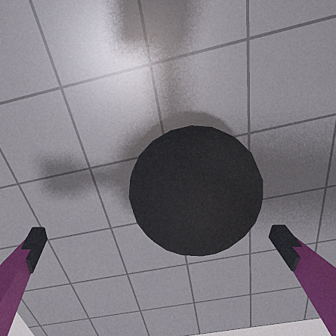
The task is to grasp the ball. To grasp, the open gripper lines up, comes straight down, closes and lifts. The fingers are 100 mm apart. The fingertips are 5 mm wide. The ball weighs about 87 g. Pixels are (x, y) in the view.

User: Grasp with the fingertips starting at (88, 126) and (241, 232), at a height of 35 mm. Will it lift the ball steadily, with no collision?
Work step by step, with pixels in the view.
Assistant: Way in: clear.
The fingers overlap it by 31 mm from their tips.
Width at the pads: 64 mm
Once gripped, the pads press on it about 10° from head-on.
Weight: about 87 g
Center of mass: (192, 191), 2 mm horizontally from the middle of where it's gripped
The pads can hold that.
Answer: Yes
